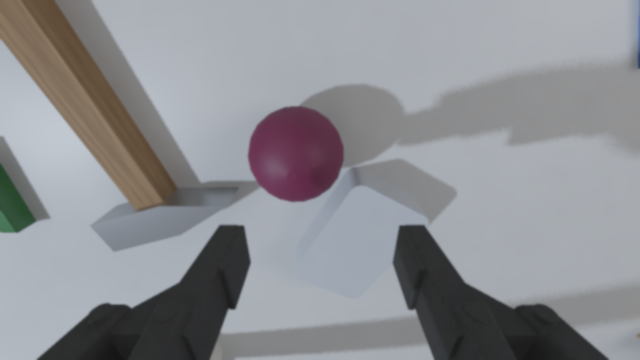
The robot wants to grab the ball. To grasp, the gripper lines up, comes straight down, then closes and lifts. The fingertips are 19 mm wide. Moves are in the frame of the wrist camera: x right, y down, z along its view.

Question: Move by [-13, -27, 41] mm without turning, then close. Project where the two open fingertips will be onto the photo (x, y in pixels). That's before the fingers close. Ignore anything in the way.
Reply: [245, 175] and [347, 175]

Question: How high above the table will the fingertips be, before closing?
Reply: 31 mm

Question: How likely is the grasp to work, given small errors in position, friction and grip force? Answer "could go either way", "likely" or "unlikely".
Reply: likely
